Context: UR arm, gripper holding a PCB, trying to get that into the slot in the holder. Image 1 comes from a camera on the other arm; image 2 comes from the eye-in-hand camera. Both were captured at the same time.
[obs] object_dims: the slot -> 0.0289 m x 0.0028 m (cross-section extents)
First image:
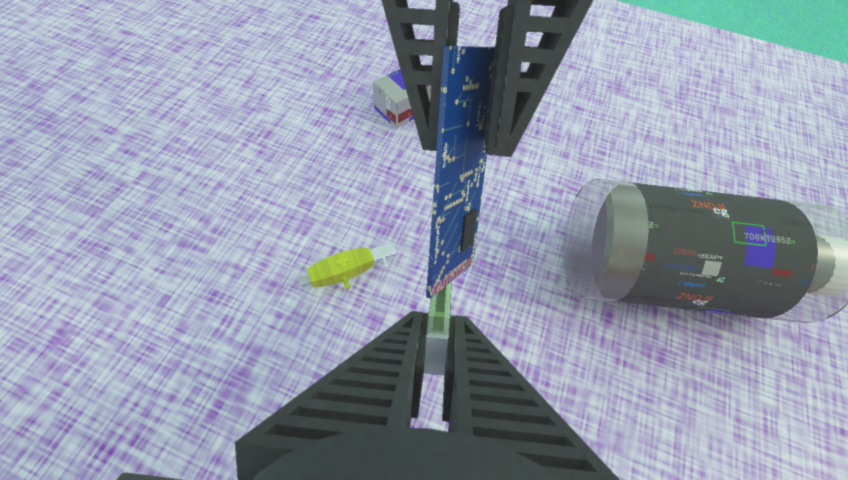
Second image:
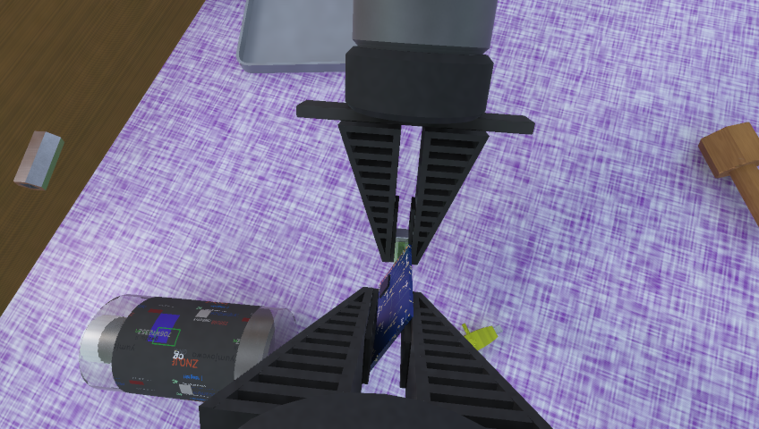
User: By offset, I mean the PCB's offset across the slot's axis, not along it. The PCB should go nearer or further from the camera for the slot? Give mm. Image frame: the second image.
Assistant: Further, 6.5 mm.
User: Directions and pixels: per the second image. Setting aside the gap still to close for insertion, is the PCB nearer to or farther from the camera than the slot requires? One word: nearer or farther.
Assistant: nearer
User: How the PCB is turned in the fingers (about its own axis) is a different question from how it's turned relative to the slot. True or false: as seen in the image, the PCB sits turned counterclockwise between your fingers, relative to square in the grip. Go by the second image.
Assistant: False
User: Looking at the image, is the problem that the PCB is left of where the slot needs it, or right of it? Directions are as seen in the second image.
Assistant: It's left of it.
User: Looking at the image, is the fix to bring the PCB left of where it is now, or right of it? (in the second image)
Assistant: The fix is to bring it right.
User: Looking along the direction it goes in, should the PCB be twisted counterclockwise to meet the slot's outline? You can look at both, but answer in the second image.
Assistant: Yes.
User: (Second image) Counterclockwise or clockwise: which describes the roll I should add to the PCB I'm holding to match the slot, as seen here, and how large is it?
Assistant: Counterclockwise, 29°.
